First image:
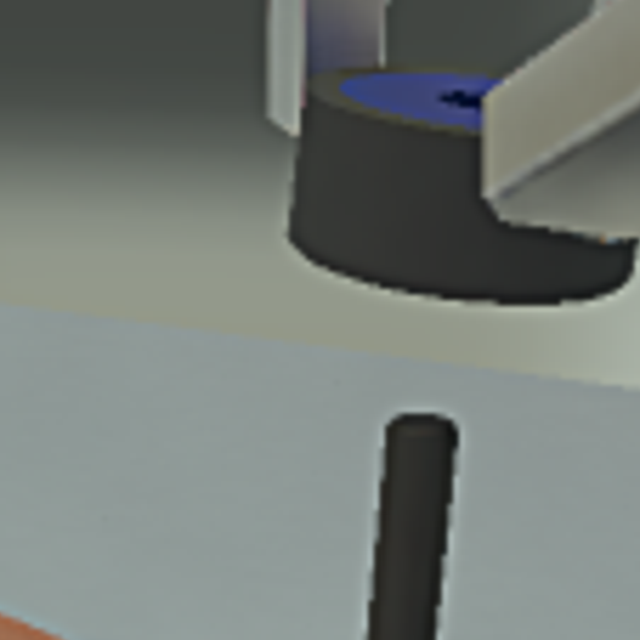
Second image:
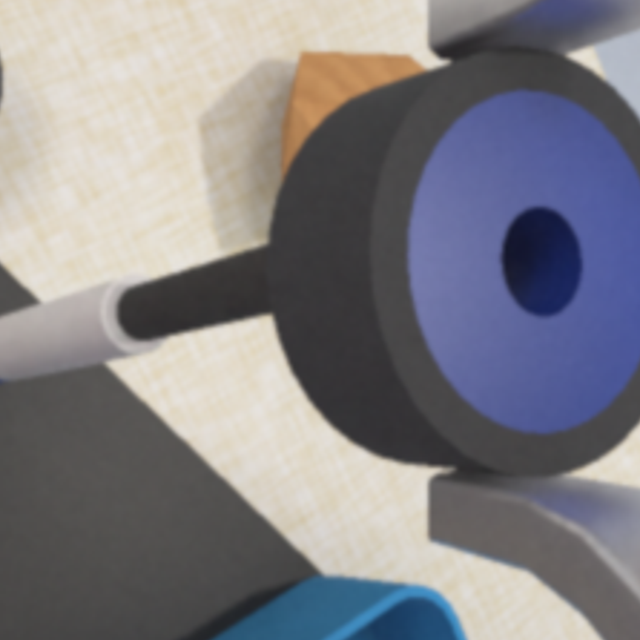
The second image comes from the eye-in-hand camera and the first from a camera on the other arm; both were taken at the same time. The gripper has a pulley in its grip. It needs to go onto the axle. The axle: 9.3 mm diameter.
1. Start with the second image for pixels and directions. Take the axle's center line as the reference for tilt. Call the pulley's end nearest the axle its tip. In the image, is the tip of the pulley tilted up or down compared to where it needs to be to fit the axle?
up
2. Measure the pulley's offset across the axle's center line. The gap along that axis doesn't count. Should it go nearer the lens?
No
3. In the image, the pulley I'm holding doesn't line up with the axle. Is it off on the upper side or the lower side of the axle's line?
lower
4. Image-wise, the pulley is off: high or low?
Low
